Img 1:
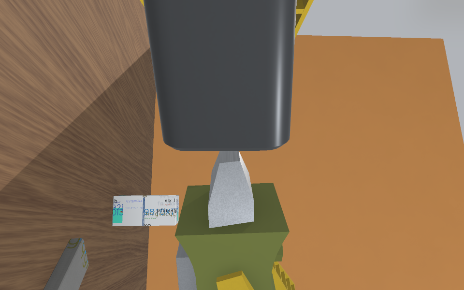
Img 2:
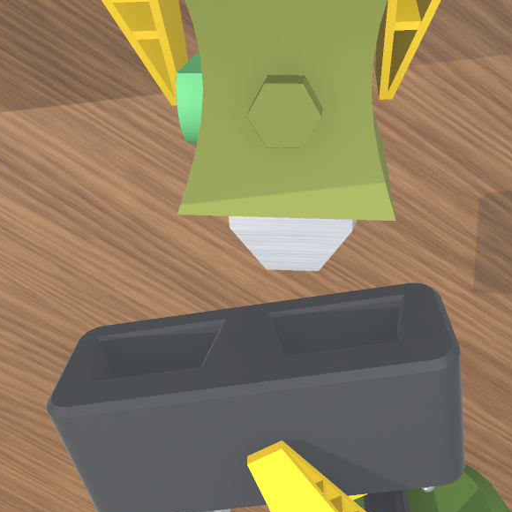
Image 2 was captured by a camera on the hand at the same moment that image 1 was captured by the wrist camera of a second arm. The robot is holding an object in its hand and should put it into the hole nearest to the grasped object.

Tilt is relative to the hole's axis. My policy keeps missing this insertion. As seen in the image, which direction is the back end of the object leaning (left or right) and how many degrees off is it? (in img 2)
Right, 9 degrees

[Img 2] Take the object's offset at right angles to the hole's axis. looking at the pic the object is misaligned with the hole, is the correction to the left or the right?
to the right

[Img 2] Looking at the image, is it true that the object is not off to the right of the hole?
Yes

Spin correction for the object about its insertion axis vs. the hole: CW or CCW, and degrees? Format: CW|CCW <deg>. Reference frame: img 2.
CCW 4
